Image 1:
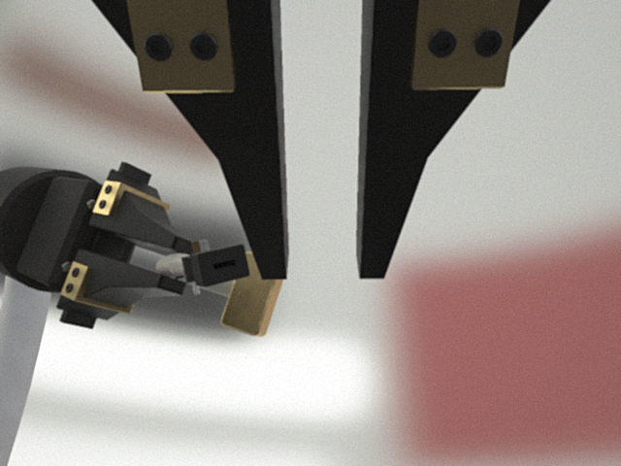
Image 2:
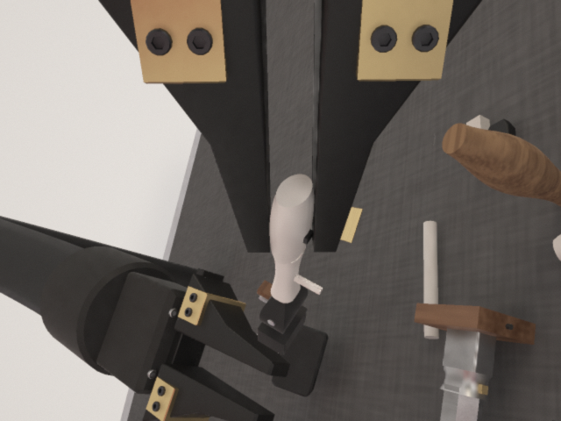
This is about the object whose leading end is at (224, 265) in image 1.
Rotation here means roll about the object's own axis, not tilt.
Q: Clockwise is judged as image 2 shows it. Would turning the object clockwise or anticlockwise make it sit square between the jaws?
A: anticlockwise

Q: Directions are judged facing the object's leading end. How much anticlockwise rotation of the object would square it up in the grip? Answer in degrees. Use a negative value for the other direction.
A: -31.3

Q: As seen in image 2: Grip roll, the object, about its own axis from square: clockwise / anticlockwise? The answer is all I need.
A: clockwise

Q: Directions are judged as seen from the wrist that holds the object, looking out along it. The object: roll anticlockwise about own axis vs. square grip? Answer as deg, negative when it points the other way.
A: -31.3
